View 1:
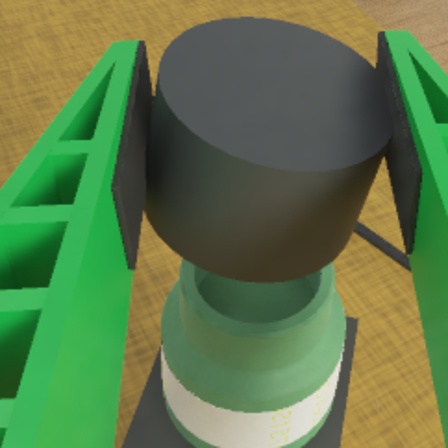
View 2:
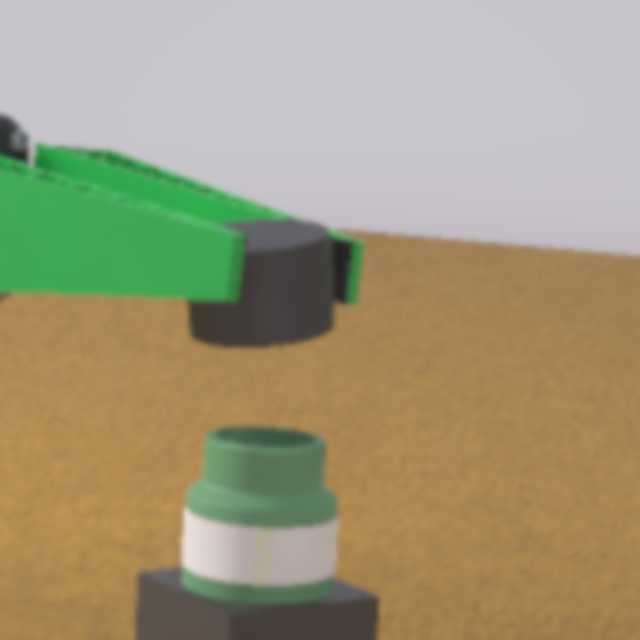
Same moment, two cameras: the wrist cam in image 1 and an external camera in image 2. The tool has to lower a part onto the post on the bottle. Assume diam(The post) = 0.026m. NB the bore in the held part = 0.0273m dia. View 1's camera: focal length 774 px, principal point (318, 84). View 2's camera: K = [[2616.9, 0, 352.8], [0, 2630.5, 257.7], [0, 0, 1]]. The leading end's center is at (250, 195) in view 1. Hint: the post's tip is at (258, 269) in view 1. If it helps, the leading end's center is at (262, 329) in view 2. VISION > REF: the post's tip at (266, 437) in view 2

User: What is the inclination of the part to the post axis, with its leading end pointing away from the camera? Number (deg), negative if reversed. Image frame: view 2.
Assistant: 6
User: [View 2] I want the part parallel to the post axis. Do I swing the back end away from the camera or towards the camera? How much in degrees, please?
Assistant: Away, 6°
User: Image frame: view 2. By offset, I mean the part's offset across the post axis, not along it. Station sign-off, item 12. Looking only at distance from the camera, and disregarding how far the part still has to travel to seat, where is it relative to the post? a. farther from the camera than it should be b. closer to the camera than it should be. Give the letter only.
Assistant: a
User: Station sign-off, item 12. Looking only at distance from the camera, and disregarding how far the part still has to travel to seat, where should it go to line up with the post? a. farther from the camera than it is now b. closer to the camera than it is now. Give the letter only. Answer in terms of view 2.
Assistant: b
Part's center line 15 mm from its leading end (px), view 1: (271, 118)
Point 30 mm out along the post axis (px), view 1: (268, 133)
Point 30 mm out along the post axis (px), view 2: (274, 297)
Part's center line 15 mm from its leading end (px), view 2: (258, 261)
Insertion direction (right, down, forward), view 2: [-0.06, 0.99, 0.12]
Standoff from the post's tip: 0.022 m
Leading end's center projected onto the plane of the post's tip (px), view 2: (257, 432)
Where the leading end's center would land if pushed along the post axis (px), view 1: (244, 293)
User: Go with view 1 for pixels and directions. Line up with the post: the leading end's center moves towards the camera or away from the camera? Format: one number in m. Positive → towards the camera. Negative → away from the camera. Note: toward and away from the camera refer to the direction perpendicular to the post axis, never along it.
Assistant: -0.005
